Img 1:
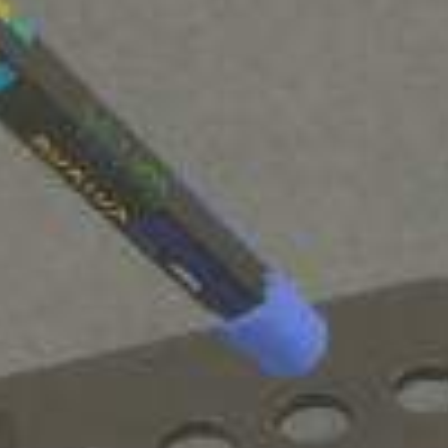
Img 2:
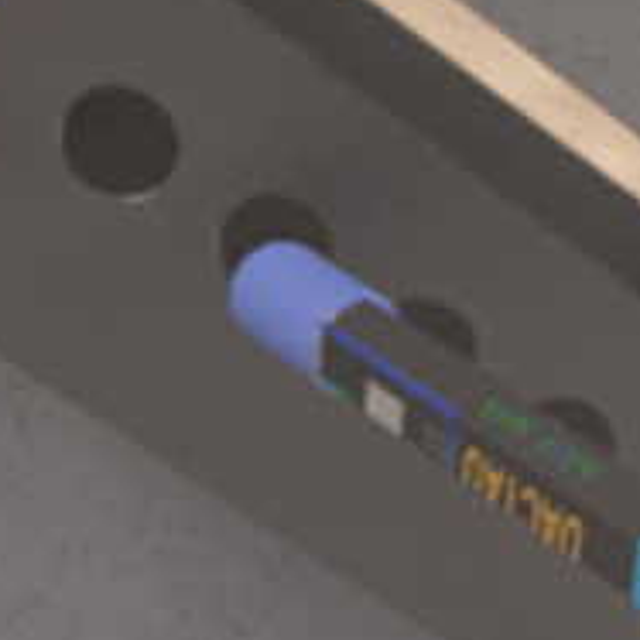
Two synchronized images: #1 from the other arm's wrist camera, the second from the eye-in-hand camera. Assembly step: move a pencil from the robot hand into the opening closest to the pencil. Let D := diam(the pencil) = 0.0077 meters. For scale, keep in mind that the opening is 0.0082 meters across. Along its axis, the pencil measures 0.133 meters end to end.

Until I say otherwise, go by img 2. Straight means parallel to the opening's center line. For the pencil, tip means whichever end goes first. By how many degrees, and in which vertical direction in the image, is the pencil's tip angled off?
7.5° up
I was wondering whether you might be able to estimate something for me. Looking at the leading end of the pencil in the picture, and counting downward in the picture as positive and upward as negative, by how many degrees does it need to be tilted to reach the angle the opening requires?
+7.5°
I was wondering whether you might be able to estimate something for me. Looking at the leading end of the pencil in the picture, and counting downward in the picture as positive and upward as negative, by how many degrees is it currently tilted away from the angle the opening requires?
-7.5°
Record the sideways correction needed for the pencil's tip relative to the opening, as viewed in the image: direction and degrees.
Right, 30.0°
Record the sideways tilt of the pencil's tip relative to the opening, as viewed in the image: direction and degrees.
Left, 30.0°
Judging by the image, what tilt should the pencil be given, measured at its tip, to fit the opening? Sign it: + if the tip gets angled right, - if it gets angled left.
30.0°
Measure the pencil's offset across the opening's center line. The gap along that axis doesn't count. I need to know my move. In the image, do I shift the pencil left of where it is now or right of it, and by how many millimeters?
Left of it, 0.7 mm
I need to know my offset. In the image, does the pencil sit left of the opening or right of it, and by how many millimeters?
Right of it, 0.7 mm
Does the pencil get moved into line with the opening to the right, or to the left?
left
